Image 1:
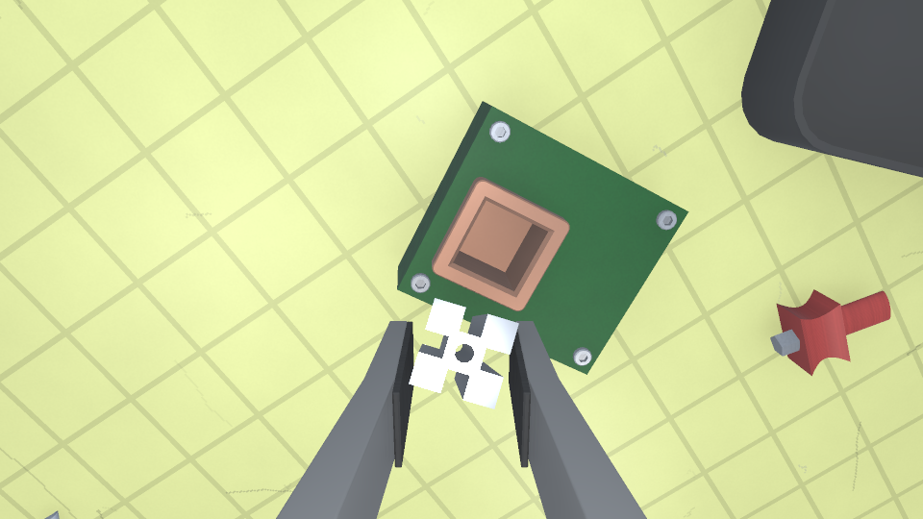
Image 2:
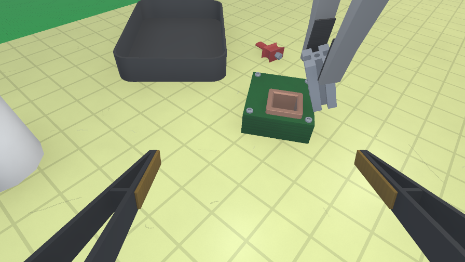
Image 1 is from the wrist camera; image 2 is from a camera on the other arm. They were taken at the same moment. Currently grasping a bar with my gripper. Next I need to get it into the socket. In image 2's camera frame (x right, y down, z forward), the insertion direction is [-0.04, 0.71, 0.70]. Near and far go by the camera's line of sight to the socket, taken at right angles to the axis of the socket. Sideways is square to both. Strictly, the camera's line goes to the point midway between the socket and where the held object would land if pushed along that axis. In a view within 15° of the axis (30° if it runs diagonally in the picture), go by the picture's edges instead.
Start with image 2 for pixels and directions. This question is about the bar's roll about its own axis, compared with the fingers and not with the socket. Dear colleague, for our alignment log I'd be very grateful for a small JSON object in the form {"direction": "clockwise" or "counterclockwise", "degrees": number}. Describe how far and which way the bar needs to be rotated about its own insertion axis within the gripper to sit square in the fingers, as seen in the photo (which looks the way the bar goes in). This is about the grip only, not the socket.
{"direction": "counterclockwise", "degrees": 16.6}

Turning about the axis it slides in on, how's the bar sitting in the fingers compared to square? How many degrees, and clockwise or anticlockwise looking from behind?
16.6 degrees clockwise

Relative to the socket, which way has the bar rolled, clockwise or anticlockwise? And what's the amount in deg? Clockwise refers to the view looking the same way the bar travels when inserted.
anticlockwise, 9.3 deg

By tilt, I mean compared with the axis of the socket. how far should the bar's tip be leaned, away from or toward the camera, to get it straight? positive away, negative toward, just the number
-16.3°

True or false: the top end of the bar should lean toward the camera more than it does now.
False

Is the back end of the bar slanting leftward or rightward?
It slants leftward.

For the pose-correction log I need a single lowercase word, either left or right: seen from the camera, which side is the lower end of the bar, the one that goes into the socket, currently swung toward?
right

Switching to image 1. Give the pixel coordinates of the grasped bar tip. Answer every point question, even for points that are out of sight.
[455, 344]

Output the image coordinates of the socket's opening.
[501, 248]

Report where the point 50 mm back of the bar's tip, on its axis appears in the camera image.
[463, 352]

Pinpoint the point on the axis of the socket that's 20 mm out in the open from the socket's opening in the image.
[511, 269]

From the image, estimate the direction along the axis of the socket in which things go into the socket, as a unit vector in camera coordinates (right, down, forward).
[-0.09, -0.31, 0.95]

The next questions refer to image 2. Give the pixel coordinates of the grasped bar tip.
[322, 101]

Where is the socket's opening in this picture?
[285, 100]

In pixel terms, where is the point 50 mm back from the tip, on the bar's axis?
[317, 59]

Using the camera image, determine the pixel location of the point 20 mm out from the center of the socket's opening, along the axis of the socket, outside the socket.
[289, 82]

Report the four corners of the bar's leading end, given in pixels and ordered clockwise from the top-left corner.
[309, 95], [331, 90], [336, 107], [313, 112]

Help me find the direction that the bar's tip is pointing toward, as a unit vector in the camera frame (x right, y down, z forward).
[0.34, 0.56, 0.76]

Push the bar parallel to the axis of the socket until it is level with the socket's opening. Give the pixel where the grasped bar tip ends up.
[321, 105]

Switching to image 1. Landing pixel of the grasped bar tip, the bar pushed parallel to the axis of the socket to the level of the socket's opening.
[454, 337]

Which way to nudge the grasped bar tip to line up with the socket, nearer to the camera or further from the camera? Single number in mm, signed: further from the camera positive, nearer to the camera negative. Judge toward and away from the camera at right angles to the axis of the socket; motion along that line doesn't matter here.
-24.0

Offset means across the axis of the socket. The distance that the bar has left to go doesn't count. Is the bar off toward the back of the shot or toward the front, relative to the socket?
Toward the back
